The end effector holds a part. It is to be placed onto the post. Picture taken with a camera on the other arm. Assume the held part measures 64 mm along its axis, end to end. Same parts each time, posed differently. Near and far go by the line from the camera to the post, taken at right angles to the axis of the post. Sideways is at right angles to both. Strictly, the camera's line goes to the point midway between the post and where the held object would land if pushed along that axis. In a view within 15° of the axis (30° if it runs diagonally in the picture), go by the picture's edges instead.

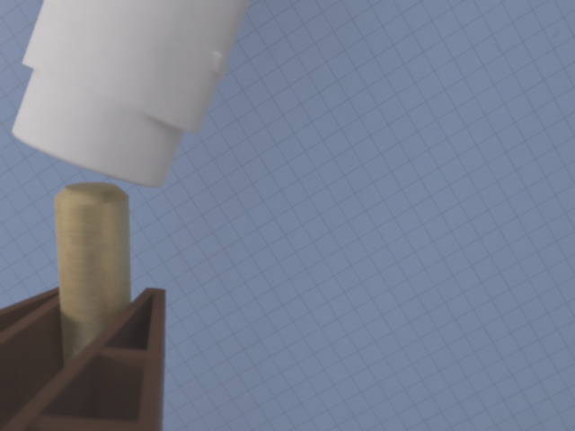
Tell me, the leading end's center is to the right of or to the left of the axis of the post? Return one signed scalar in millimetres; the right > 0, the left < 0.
0

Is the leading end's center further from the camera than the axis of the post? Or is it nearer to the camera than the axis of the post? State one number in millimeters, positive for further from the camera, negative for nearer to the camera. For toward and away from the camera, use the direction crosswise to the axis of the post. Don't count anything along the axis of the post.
0

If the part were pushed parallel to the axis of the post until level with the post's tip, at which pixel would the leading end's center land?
[92, 186]

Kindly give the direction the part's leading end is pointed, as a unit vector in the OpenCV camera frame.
[-0.38, 0.92, 0.09]

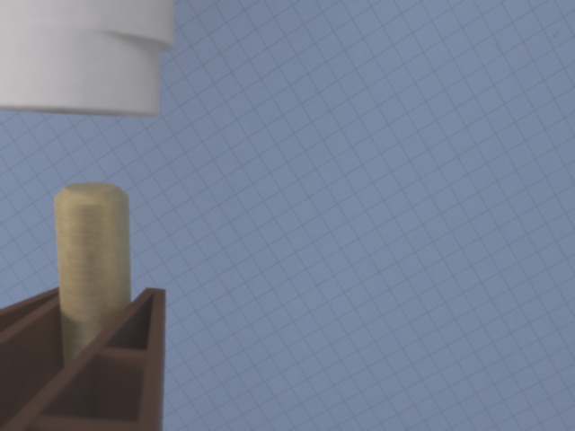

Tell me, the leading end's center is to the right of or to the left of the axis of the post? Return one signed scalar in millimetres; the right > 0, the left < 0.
-1

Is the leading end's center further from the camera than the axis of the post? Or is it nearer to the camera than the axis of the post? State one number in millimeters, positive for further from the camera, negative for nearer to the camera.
-3

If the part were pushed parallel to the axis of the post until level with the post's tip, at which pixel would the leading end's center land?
[82, 191]

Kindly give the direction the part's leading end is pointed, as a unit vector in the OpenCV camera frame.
[-0.04, 0.99, 0.15]
